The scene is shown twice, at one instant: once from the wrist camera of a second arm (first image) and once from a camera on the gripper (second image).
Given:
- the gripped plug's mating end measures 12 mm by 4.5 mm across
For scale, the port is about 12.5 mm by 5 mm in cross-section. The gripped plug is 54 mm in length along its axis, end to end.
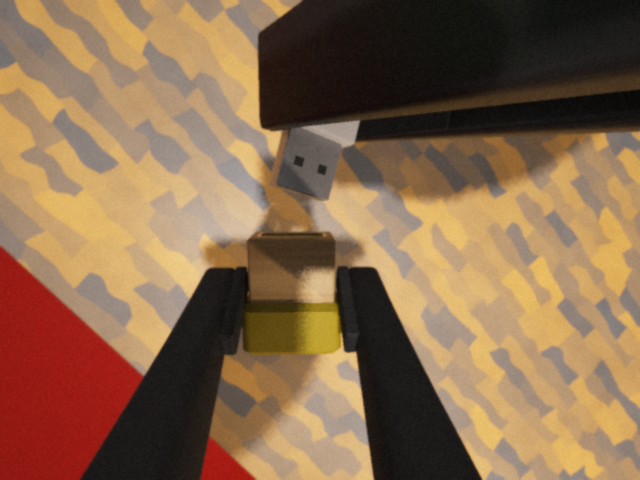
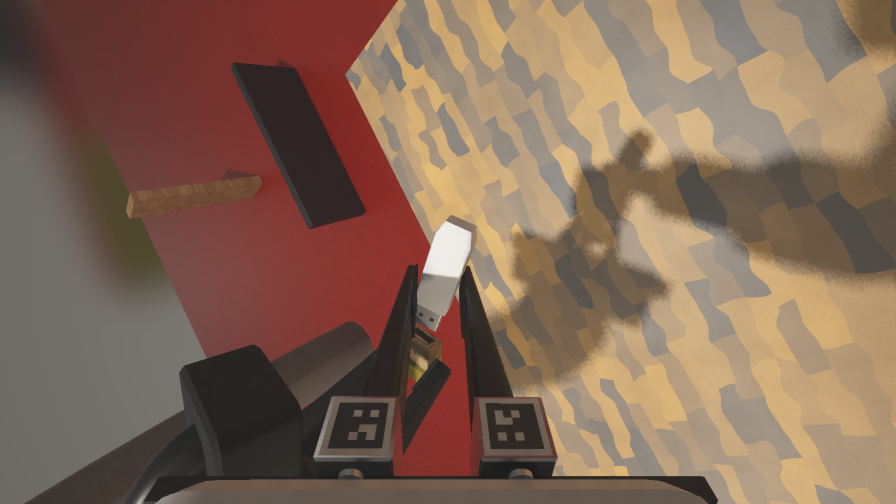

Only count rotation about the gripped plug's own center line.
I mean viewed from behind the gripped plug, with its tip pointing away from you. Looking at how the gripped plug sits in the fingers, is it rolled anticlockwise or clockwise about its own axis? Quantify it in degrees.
21 deg clockwise

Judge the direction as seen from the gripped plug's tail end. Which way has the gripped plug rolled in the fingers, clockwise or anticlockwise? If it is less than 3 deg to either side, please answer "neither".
clockwise

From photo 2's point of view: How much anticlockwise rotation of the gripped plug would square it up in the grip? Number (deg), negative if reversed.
+21

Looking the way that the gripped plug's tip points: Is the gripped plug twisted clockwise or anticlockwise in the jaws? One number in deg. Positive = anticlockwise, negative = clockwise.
-21
